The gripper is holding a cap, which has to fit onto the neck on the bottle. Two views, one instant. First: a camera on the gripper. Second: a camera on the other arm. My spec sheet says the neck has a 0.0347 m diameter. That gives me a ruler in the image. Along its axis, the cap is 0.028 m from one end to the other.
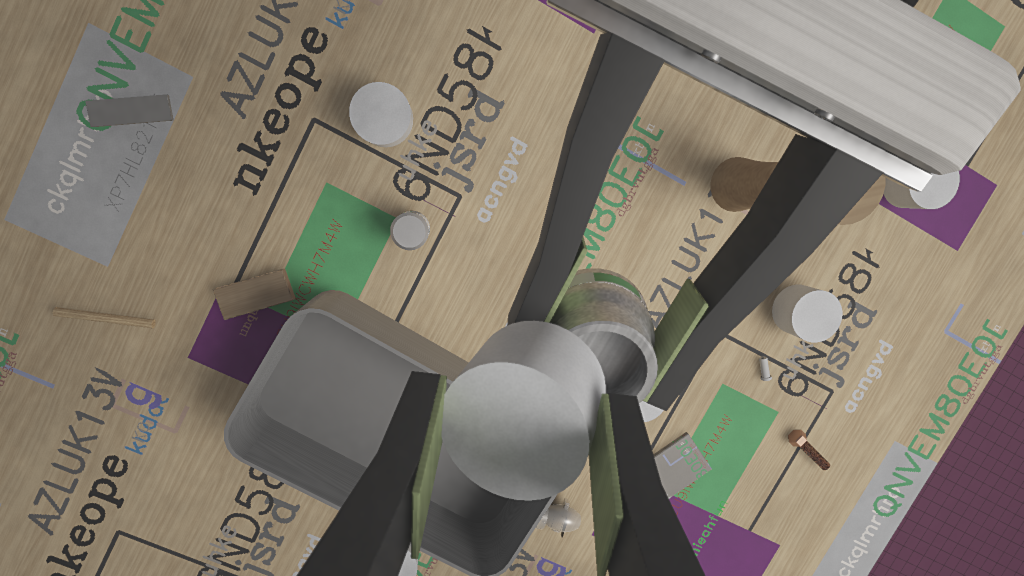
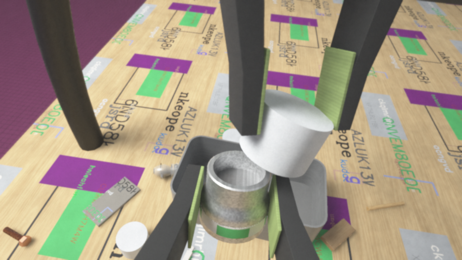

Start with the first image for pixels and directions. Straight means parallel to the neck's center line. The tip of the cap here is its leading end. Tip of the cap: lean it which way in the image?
Left

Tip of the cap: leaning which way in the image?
Right

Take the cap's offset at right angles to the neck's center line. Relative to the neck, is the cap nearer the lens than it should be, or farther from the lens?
Nearer

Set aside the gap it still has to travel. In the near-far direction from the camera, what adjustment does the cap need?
Move it farther from the camera.

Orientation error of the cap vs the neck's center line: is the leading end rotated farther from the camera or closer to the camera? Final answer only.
farther
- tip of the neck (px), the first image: [600, 372]
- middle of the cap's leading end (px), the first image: [538, 382]
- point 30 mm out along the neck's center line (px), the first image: [611, 433]
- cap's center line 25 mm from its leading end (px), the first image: [515, 426]
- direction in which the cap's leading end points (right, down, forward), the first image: [0.28, -0.31, 0.91]
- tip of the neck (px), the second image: [239, 168]
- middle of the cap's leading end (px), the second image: [272, 152]
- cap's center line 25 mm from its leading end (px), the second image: [293, 114]
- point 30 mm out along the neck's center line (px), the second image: [246, 119]
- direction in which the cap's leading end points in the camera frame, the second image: [-0.35, 0.82, 0.46]
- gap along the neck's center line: 7 mm
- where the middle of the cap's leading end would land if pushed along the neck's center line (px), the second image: [270, 163]
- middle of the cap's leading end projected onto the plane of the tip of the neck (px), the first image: [538, 369]
